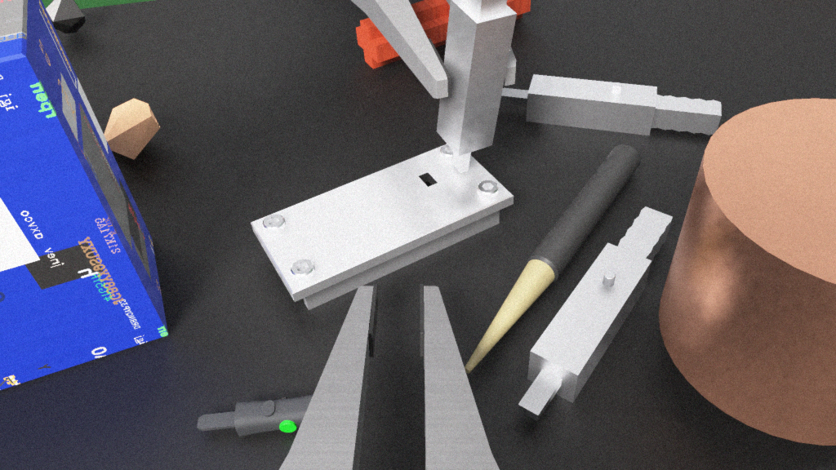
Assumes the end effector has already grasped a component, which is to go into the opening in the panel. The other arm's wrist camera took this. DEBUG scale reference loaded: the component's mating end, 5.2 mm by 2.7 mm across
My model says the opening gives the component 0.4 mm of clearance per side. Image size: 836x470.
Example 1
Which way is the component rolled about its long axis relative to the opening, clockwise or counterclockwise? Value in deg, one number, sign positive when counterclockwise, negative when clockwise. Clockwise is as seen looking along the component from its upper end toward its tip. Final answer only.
-1
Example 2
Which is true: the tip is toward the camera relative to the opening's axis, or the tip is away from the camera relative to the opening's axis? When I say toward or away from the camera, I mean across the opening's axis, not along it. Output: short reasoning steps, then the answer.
Tip at (459, 167), opening at (427, 179)
Gap along the axis ≈ 0.5 mm
Pushed straight in, it lands at (459, 168)
Its miss has a component of 9.7 px away from the camera
Scale that way ≈ 2.1 px/mm
Offset = 9.7 / 2.1 = 4.6 mm
Final answer: Away
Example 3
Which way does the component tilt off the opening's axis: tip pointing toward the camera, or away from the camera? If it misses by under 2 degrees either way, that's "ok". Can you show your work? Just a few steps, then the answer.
If it were straight, the component would be seen about 51° from end-on
It's seen about 48° from end-on
Its upper end leans 51 - 48 = 3° toward the camera, so its tip points away from the camera
Final answer: Away
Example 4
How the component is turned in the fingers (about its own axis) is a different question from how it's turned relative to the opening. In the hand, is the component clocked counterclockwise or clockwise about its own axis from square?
Counterclockwise
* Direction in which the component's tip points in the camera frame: [-0.06, 0.67, 0.74]
